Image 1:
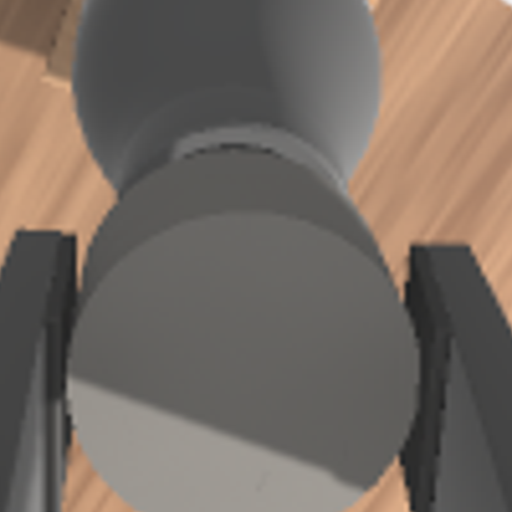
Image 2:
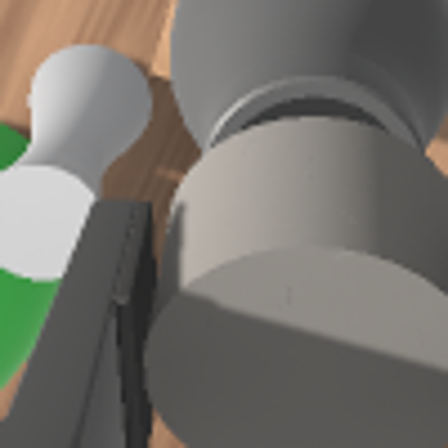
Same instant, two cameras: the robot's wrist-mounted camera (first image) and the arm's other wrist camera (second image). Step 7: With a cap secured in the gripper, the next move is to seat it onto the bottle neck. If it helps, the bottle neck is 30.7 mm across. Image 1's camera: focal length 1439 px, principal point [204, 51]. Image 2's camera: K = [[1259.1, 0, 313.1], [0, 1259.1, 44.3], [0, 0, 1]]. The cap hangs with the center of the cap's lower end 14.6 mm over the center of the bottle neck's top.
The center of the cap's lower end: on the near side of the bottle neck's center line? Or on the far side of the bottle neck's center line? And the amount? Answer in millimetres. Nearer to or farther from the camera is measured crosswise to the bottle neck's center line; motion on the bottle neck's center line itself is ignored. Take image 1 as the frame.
Far side, 0.2 mm

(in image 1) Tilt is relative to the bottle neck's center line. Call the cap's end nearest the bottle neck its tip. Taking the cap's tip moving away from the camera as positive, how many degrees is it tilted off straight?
11.0°

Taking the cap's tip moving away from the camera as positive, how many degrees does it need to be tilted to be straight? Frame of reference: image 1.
-11.0°
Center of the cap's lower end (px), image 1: [233, 297]
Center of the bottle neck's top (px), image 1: [233, 232]
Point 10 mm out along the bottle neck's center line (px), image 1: [234, 274]
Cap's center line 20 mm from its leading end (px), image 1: [242, 369]
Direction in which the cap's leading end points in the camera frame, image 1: [-0.03, -0.21, 0.98]
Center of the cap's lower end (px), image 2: [316, 236]
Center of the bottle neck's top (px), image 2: [314, 183]
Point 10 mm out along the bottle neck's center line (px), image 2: [314, 220]
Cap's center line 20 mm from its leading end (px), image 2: [312, 357]
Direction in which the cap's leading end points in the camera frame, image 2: [0.02, -0.53, 0.85]
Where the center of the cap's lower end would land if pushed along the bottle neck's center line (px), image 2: [316, 182]
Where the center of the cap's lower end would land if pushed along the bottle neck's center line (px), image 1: [230, 233]

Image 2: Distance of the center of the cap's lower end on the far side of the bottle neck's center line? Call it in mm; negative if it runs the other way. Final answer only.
-0.2
